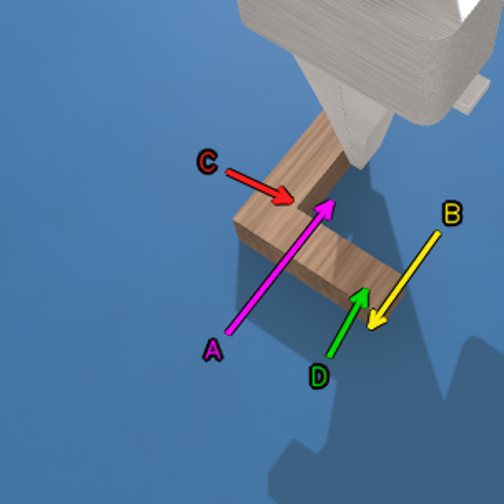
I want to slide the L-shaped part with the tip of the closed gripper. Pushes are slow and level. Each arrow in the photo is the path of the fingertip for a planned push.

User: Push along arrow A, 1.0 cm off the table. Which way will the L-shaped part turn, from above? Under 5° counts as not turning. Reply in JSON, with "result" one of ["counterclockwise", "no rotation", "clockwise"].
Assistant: {"result": "no rotation"}

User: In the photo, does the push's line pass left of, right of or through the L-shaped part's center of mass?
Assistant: Through it

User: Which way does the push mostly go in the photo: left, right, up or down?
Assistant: up

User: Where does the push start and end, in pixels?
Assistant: From (228, 332) to (330, 203)
